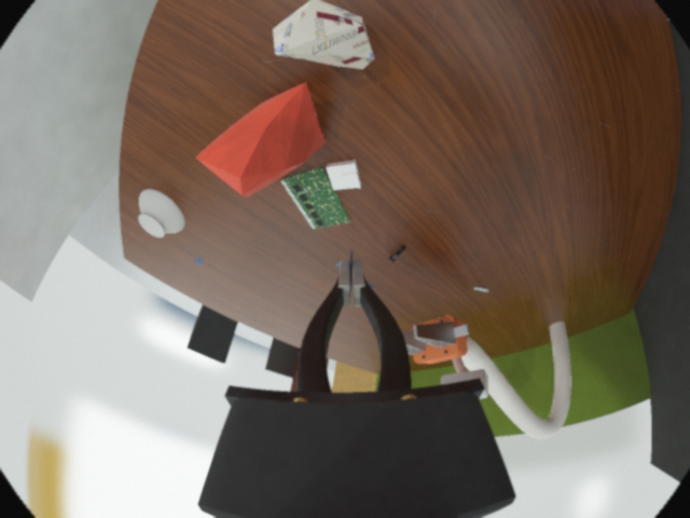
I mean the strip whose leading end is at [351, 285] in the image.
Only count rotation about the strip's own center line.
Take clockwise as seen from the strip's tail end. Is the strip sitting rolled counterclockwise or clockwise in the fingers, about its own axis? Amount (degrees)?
8.7° clockwise

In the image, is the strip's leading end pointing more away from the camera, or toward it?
Away

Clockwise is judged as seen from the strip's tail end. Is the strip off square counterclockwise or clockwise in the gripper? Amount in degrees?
8.7° clockwise

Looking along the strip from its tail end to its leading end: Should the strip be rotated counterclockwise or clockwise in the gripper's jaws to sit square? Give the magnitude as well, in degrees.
8.7° counterclockwise
